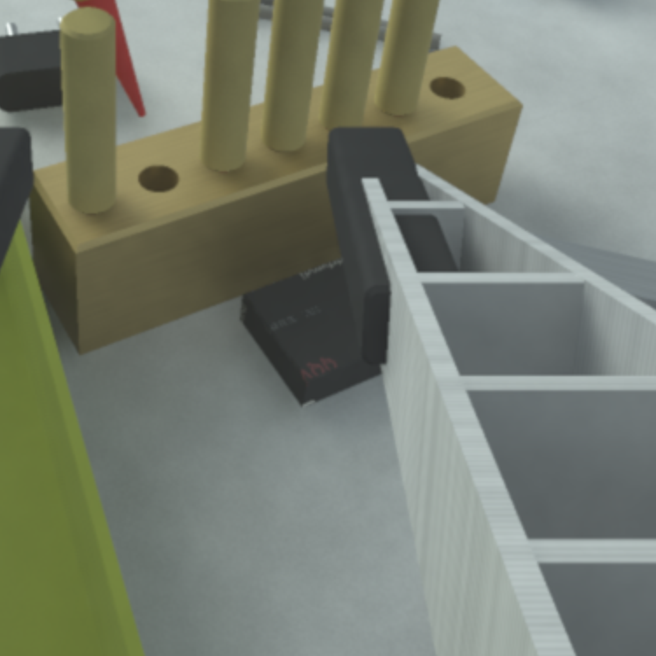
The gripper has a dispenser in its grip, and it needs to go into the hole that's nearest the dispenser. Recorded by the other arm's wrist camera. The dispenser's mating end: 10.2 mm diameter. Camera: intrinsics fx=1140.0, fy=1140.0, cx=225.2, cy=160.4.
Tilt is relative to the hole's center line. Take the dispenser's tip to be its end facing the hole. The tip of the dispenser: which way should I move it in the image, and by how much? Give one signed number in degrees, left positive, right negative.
21°

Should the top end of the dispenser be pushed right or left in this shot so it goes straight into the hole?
Right.

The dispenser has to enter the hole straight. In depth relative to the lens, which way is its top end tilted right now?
Away from the lens

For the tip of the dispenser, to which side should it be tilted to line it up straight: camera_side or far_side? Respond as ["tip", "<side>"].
["tip", "far_side"]

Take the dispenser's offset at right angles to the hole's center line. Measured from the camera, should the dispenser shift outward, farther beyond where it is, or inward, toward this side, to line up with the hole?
Inward

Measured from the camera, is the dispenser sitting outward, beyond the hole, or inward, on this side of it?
Outward

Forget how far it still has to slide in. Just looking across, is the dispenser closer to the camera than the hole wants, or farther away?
farther away

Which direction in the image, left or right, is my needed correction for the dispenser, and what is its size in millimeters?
Right, 4.6 mm
